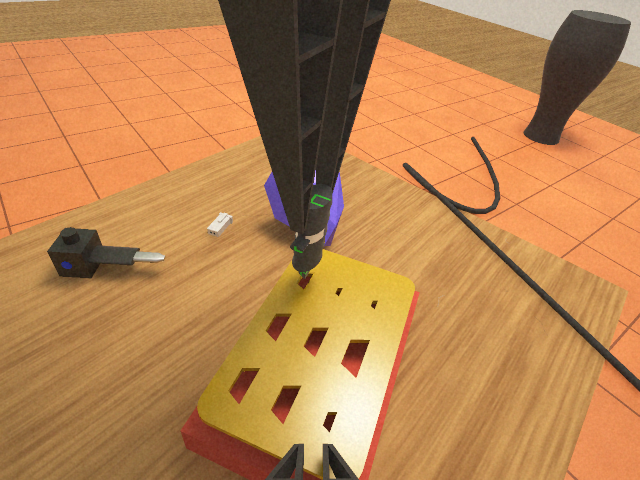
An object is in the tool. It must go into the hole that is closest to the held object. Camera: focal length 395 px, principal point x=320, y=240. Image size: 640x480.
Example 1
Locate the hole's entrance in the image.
x=304, y=279

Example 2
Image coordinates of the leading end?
x=305, y=272

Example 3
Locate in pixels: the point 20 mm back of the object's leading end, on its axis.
x=309, y=243

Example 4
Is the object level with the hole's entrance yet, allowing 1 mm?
no

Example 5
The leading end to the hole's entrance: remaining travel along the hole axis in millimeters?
5.2 mm

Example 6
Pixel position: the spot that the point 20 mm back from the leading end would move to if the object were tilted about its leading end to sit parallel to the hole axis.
x=307, y=242

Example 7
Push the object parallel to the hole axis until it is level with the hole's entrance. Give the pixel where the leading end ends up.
x=304, y=279
